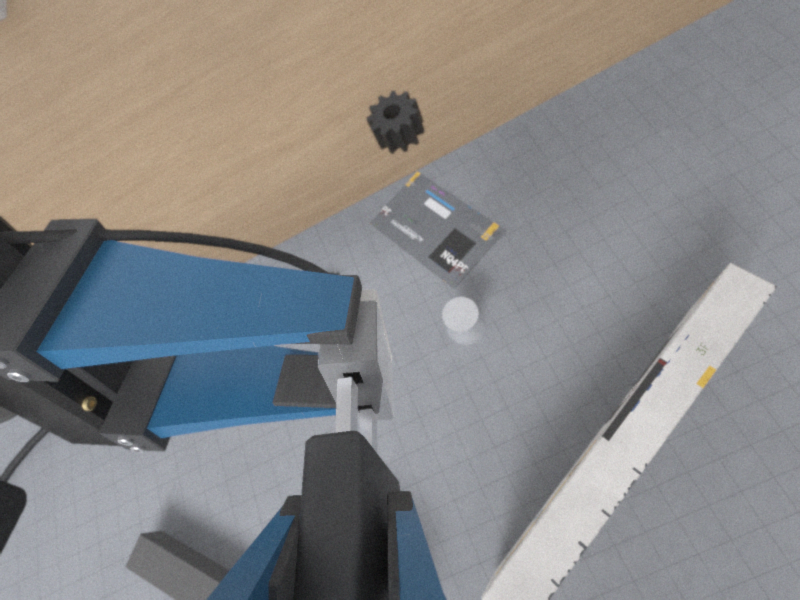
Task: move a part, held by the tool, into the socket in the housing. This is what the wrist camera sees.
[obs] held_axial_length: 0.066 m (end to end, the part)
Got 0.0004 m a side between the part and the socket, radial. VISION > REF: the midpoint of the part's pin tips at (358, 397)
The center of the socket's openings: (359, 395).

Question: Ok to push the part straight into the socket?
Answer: No. Roll the part 6.2° clockwise, as seen from its tail end. Then push it straight in.

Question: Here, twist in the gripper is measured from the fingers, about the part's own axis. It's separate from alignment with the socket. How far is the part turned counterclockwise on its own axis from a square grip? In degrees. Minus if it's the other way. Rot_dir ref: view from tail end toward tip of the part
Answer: +12.8
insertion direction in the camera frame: [-0.04, -0.80, 0.59]
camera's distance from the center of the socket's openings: 14.7 cm
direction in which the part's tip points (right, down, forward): [-0.04, -0.80, 0.59]
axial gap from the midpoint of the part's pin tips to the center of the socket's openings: 0.9 mm
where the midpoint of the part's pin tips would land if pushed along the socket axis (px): (358, 395)
